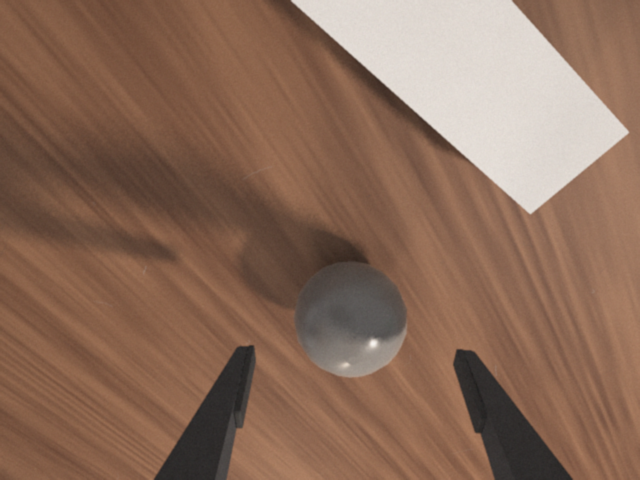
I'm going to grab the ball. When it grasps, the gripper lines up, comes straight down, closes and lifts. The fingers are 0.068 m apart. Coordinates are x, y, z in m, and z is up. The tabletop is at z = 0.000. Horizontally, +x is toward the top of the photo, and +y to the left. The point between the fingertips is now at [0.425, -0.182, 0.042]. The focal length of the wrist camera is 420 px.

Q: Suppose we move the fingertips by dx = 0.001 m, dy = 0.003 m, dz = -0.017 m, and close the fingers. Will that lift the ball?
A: Yes.
